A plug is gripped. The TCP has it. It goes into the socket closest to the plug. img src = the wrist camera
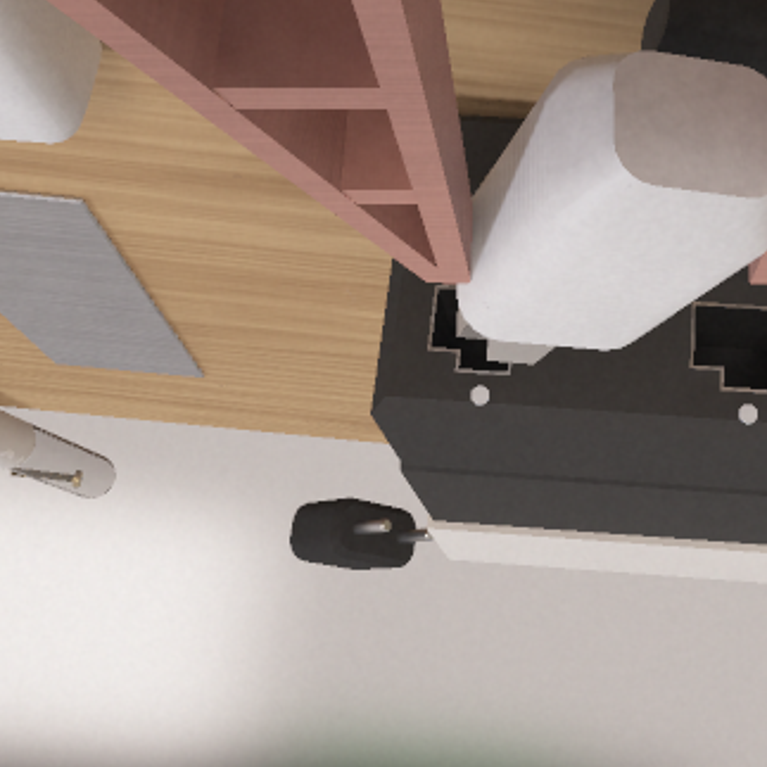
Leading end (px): (511, 311)
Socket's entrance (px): (488, 321)
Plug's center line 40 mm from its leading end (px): (649, 174)
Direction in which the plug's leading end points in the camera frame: [-0.30, 0.35, 0.89]
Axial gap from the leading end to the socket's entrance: 6.1 mm
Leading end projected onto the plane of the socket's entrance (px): (513, 329)
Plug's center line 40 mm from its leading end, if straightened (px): (485, 140)
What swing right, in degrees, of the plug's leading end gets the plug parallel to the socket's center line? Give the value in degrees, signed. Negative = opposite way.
+17
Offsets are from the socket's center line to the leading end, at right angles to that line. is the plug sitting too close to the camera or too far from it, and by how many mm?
too close to the camera, 1.5 mm
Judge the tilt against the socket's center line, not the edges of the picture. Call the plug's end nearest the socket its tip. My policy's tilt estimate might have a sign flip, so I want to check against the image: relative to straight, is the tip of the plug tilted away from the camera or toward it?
The tip is tilted away from the camera.
